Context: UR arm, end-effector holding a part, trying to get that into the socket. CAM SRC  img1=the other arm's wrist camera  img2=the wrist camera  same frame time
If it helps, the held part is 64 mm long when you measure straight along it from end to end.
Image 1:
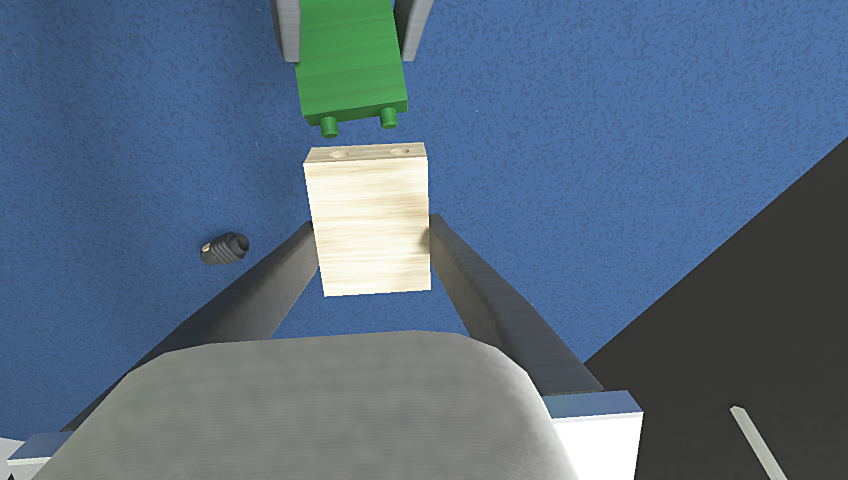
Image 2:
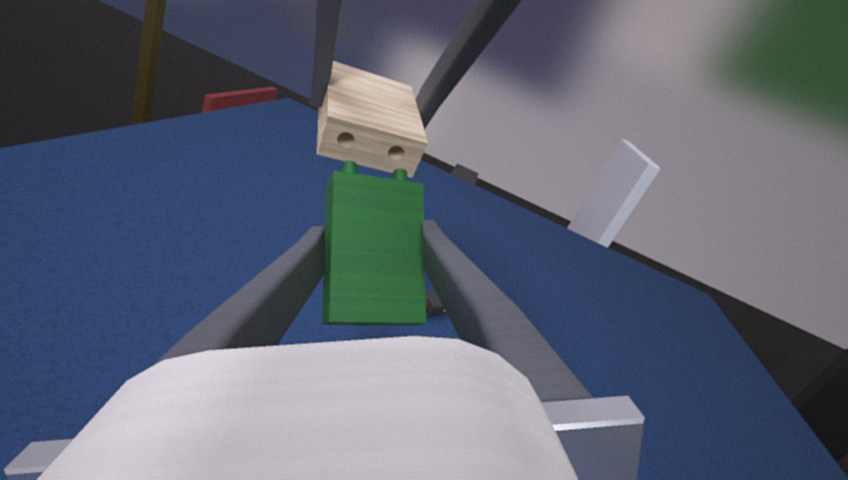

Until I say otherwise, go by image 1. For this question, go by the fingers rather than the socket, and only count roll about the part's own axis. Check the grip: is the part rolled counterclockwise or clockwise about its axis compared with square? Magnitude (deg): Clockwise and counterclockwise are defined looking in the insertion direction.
22° clockwise
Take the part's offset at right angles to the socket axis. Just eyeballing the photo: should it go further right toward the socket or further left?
It should go further right.
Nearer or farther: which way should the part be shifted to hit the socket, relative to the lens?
Nearer
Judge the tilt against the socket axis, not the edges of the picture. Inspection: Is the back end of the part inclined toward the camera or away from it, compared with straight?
The back end is inclined 33° away from the camera.
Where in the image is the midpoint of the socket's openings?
x=369, y=152
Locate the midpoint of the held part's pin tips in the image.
x=360, y=131
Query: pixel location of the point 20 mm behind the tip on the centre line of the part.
x=351, y=79
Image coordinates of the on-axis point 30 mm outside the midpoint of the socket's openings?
x=361, y=64
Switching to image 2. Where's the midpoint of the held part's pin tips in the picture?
x=375, y=166
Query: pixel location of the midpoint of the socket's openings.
x=371, y=146
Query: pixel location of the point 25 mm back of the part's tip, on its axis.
x=375, y=224
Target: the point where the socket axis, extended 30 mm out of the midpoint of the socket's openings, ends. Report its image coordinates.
x=376, y=189
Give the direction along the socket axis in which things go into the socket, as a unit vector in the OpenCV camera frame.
[-0.15, -0.68, 0.72]
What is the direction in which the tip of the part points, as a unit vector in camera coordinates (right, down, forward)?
[-0.02, -0.97, 0.24]
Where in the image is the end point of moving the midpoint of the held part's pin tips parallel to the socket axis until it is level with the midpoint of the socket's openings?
x=374, y=158
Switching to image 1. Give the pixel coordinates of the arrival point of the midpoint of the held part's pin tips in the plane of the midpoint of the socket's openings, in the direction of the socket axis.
x=361, y=149
